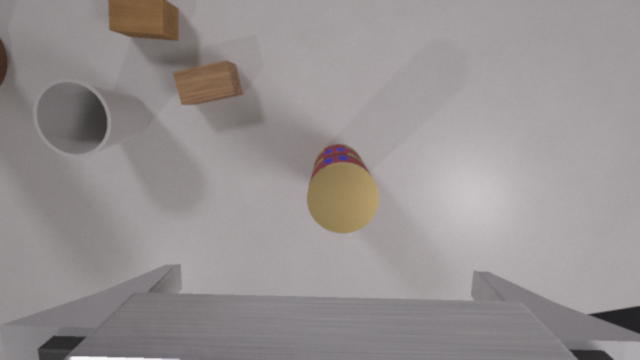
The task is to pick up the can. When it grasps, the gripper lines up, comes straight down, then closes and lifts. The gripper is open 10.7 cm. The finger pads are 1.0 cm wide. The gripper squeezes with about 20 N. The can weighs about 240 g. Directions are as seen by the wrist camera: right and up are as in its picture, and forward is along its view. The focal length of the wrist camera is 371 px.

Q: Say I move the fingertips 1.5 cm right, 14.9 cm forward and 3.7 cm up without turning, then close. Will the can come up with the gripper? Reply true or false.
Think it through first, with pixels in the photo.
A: Open fingertips: (273, 178) and (412, 181)
Their height above the table: 11.7 cm
Way in: clear.
The fingers overlap it by 1.7 cm from their tips.
Width at the pads: 5.1 cm
Once gripped, the pads press on it about 15° from head-on.
Weight: about 240 g
Center of mass: (340, 180), 1.1 cm horizontally from the middle of where it's gripped
The pads can hold that.
Answer: true

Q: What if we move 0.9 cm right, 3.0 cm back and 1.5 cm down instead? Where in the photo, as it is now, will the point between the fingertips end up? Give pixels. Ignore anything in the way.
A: (359, 358)

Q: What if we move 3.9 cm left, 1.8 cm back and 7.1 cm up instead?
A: (203, 74)

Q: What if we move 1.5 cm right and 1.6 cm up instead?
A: (364, 236)

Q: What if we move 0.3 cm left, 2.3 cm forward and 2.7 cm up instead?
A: (318, 202)

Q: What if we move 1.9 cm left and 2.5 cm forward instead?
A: (282, 264)

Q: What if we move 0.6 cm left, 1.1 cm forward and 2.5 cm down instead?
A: (311, 333)

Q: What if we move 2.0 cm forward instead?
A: (324, 266)

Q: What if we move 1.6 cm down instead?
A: (325, 323)
